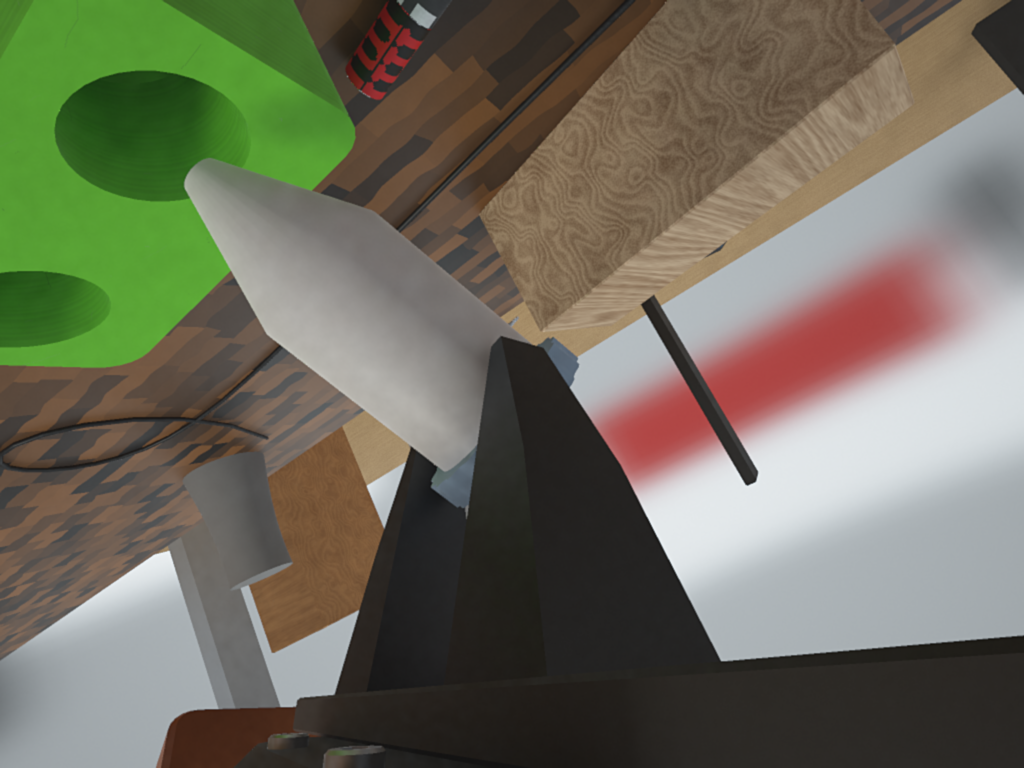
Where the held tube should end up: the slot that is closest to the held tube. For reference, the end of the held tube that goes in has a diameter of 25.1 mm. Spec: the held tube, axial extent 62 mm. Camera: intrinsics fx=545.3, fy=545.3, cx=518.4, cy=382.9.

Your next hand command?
Tilt the held tube's back end 30° to the left and 10° toward the viewer, pivoting on its tip. Shift the held tube 3.5 mm to the left and 2.2 mm away from the viewer. Then push it straight in.
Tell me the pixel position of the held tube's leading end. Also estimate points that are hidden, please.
(201, 175)
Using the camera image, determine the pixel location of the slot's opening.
(162, 144)
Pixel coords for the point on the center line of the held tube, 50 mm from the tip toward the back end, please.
(461, 385)
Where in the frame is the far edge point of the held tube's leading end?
(203, 187)
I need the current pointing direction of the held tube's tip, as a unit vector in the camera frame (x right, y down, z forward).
[-0.76, -0.63, -0.14]
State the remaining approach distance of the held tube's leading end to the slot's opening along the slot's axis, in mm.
8.9 mm
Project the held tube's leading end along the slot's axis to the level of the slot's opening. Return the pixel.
(183, 129)
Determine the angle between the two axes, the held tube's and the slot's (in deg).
32°
